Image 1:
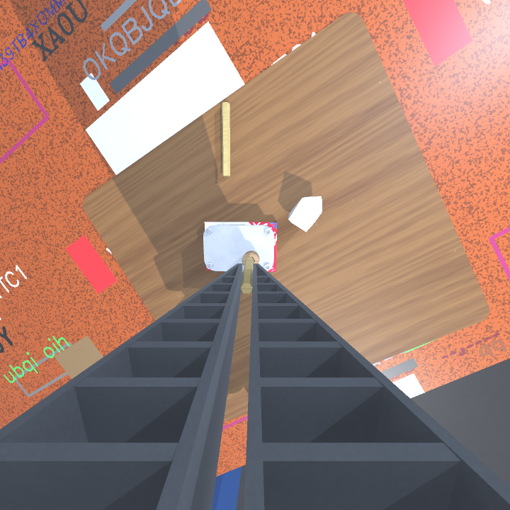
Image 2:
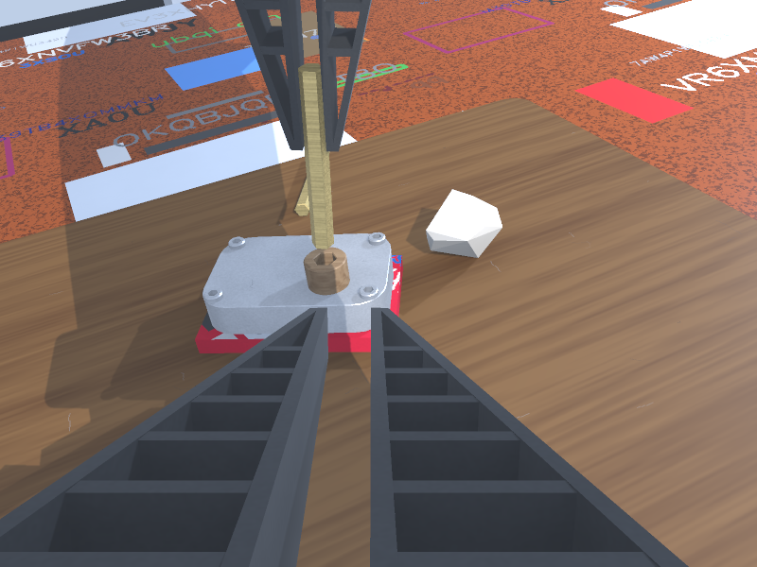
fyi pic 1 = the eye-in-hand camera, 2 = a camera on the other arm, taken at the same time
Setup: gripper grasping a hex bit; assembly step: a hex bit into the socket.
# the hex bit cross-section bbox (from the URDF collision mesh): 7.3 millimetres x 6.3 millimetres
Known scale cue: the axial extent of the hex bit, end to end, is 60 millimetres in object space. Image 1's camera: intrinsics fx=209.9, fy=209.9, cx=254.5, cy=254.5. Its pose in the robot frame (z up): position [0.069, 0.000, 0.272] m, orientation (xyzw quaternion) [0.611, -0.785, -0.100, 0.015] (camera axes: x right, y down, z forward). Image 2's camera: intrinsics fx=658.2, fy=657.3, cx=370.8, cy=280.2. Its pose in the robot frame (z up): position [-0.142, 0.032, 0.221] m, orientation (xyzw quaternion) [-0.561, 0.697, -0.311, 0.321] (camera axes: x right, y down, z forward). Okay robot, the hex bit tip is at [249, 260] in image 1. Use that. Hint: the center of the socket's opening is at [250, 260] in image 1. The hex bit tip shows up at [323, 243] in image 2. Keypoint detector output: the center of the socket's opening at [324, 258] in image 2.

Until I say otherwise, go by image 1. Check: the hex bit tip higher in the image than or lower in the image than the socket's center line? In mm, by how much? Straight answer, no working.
2 mm higher
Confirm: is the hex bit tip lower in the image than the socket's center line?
No
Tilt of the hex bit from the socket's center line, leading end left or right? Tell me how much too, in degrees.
6° left
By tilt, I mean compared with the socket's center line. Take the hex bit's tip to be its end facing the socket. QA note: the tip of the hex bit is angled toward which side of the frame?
Left
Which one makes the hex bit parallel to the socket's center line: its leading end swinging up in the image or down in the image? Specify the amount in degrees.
4° down
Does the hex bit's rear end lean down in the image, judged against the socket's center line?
Yes
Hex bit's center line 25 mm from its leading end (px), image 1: [248, 269]
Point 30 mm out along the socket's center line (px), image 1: [245, 269]
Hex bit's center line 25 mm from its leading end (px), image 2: [318, 179]
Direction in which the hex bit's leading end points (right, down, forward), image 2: [0.01, 0.75, 0.66]
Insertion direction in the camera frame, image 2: [0.10, 0.79, 0.60]
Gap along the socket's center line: 5 mm
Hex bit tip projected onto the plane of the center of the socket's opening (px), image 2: [325, 255]
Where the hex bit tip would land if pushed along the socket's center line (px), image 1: [250, 259]
